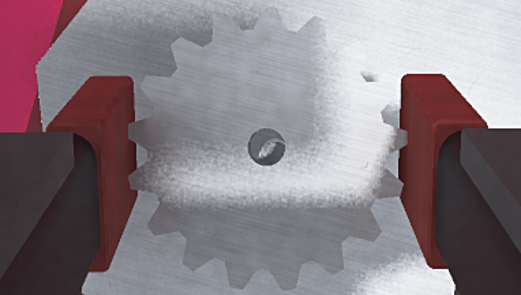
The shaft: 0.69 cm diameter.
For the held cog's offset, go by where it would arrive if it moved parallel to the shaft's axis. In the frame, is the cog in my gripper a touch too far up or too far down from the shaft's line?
up

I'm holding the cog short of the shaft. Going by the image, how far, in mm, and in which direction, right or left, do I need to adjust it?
1 mm, right
